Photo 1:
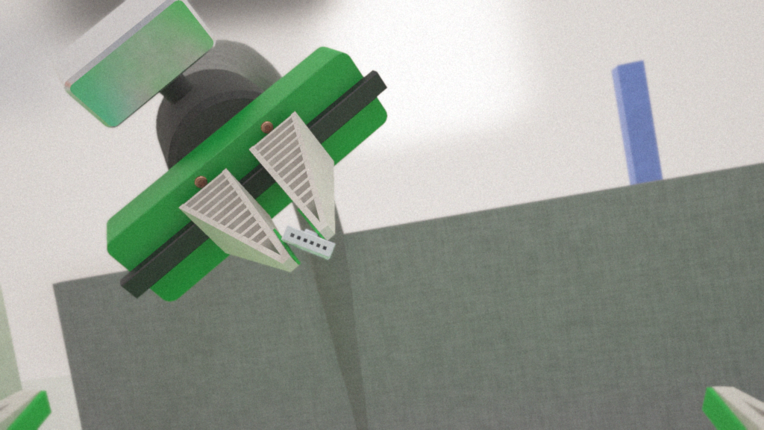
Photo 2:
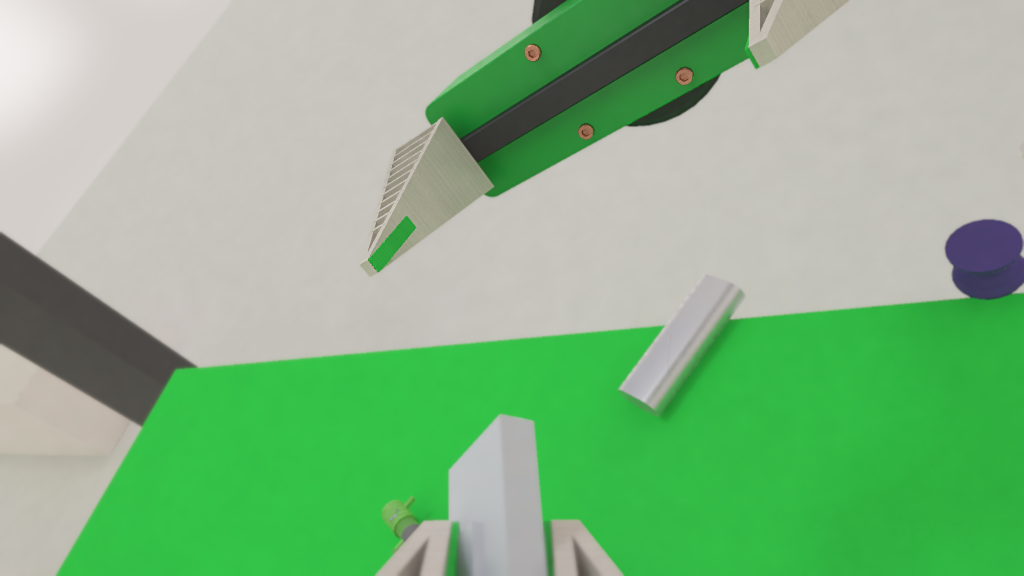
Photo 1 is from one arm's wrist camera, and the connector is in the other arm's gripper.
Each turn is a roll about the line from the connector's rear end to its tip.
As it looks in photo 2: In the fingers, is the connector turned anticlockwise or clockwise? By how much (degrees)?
Clockwise, 27.6°
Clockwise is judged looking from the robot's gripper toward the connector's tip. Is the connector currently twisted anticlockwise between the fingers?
No
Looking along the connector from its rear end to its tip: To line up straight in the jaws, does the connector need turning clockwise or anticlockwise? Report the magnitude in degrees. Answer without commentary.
Anticlockwise, 27.6°
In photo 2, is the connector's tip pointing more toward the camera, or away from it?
Away
